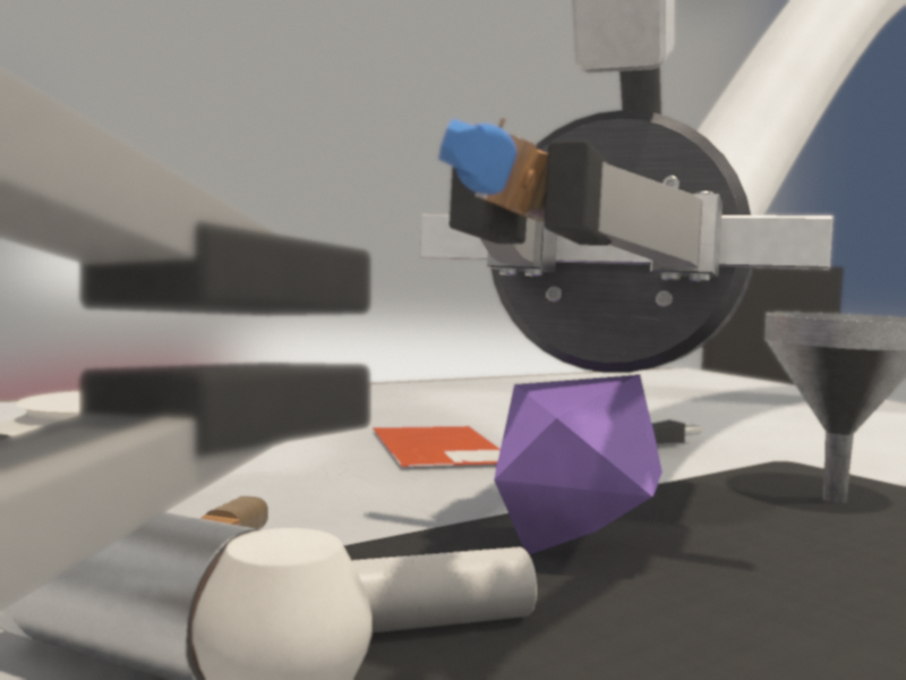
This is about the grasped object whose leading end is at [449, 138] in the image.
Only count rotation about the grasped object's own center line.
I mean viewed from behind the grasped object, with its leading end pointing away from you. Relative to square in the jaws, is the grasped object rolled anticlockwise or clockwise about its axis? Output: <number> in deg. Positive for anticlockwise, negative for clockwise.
19
